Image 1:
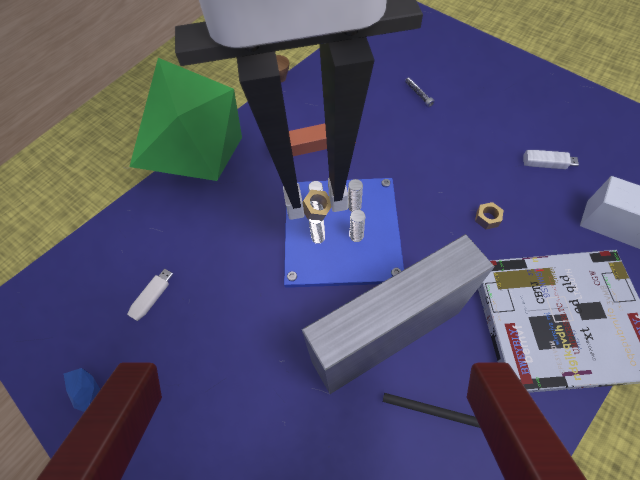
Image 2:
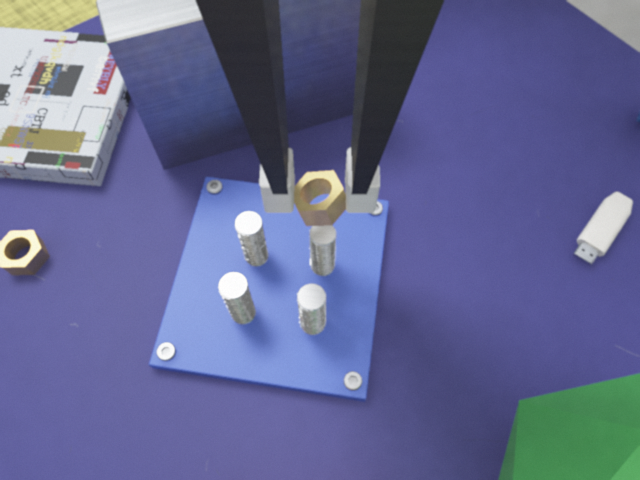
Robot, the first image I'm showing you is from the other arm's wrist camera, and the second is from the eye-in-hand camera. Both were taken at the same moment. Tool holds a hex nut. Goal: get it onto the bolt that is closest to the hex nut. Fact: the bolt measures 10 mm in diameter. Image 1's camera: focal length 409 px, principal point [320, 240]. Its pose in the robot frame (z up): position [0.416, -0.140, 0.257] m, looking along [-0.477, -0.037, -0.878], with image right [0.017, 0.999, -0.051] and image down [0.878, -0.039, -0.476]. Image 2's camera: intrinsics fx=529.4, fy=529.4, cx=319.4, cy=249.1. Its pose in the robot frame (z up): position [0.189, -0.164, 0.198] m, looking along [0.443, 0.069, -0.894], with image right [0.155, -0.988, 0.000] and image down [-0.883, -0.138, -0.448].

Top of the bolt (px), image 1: [315, 217]
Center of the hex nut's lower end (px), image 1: [314, 208]
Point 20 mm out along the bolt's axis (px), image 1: [313, 199]
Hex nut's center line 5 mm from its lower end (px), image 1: [317, 204]
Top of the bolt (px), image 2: [322, 232]
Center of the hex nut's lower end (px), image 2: [323, 206]
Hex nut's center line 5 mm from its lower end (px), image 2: [319, 197]
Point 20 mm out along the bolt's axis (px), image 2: [323, 203]
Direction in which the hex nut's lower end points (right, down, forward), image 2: [0.29, 0.55, 0.78]
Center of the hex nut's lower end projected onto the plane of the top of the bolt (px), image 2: [323, 227]
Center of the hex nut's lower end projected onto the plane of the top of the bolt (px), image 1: [316, 220]

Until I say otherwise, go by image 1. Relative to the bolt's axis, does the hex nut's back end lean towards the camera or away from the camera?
Towards

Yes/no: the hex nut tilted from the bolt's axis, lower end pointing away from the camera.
Yes

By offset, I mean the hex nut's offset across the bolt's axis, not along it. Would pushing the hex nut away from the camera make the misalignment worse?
No

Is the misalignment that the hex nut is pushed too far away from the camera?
No

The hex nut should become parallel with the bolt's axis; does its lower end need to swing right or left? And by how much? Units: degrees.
Right, 18 degrees

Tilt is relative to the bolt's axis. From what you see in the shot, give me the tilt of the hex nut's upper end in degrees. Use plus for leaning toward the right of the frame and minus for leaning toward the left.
18°
